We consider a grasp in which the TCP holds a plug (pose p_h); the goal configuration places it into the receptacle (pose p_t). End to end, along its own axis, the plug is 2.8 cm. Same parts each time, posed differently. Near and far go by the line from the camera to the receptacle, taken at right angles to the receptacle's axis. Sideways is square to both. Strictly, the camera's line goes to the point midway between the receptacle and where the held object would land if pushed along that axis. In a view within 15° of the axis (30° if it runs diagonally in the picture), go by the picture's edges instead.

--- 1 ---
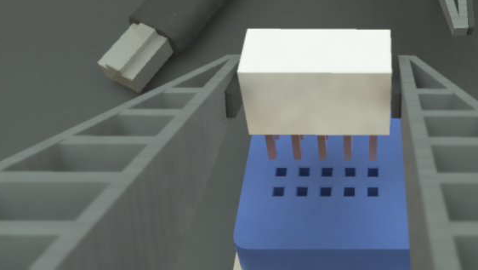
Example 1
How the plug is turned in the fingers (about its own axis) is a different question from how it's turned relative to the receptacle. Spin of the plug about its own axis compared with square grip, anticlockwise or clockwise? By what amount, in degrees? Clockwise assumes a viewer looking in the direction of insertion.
0°

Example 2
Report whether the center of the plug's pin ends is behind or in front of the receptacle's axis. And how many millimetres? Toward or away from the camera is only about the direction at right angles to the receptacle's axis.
0.0 mm
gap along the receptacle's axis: 11.9 mm

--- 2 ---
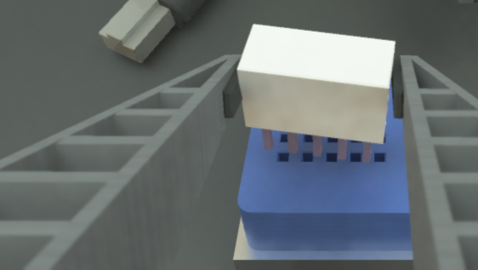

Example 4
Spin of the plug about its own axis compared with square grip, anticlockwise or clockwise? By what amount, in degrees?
clockwise, 7°

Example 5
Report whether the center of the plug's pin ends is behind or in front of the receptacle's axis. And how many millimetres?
in front, 1.7 mm
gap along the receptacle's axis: 3.8 mm

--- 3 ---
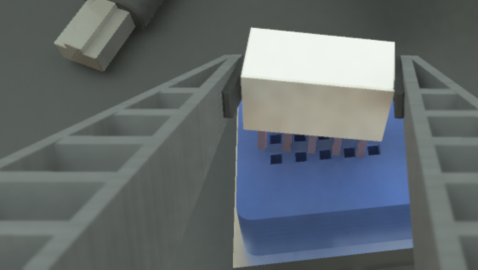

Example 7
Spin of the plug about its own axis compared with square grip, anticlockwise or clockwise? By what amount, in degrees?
clockwise, 1°

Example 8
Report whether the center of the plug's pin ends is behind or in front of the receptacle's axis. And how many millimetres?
0.0 mm
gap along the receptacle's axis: 1.8 mm

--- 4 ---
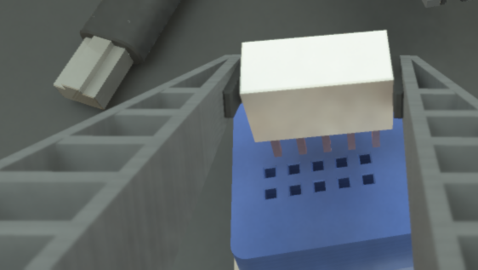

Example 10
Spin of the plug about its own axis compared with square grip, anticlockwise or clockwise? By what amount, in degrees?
anticlockwise, 6°

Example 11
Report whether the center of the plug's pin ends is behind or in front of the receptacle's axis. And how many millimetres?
behind, 5.0 mm
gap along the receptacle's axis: 5.5 mm

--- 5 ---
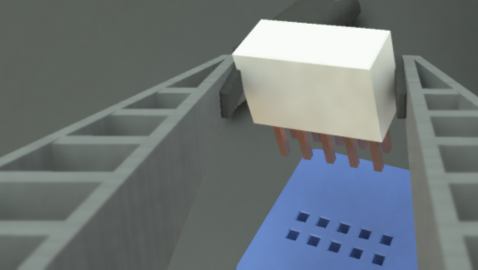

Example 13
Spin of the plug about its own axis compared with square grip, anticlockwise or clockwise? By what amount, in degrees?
clockwise, 19°

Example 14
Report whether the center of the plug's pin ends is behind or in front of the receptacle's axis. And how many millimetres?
behind, 2.4 mm
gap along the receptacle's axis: 23.8 mm

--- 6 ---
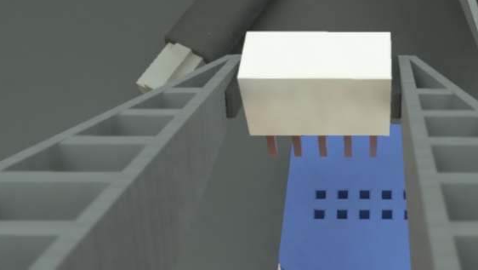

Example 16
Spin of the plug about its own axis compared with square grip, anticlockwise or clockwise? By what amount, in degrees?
0°

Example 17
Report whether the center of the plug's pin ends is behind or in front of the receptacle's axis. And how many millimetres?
behind, 2.2 mm
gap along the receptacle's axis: 20.3 mm

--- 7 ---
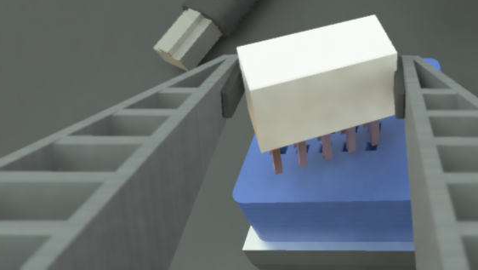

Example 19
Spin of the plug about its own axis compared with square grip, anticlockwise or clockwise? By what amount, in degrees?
anticlockwise, 21°

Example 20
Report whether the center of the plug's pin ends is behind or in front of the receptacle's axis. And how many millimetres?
in front, 4.8 mm
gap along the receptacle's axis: 3.0 mm

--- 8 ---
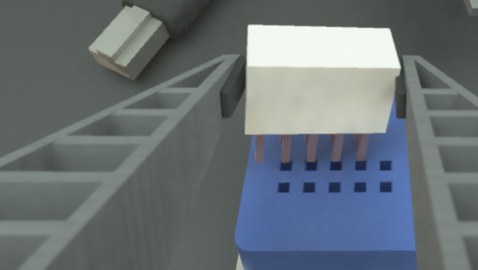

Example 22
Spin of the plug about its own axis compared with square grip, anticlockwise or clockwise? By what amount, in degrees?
anticlockwise, 9°

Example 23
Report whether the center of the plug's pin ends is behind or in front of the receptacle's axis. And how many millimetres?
behind, 5.5 mm
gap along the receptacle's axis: 2.3 mm
